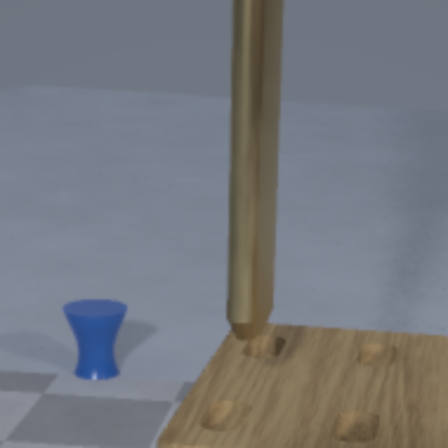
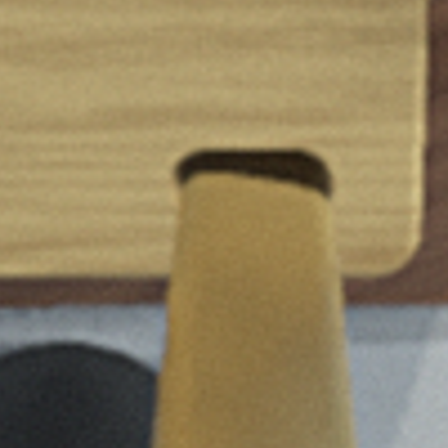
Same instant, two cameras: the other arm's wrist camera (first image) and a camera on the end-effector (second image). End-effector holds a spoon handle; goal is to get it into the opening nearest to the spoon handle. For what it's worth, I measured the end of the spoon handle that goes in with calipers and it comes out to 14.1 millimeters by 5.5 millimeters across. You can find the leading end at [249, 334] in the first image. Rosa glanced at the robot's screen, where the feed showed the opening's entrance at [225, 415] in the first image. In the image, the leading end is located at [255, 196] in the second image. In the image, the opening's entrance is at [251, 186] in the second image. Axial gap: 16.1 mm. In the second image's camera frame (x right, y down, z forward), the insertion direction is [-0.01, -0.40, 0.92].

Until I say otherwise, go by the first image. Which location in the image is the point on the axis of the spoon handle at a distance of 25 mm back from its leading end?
[253, 194]
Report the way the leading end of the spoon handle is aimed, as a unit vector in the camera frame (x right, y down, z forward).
[-0.02, 0.91, 0.42]
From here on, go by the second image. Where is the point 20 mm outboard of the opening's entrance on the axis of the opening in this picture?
[251, 255]
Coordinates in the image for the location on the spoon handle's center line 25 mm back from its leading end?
[256, 295]
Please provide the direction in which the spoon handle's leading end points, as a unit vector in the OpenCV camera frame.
[-0.01, -0.39, 0.92]
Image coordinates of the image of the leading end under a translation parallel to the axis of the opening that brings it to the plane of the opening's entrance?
[255, 144]
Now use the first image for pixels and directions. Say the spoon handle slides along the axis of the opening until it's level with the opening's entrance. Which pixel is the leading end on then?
[247, 418]
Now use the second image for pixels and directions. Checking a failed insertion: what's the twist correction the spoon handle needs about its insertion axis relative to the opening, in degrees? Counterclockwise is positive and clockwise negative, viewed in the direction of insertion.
10°
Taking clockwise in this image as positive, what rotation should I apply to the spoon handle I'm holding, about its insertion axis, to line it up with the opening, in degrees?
-10°
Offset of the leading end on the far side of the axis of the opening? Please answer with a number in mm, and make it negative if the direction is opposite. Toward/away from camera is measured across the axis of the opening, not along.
-4
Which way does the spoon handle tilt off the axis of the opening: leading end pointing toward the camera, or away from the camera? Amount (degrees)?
0 degrees
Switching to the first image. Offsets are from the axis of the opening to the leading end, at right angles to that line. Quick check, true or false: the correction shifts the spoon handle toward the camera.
False
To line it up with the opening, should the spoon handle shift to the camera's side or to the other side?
the other side
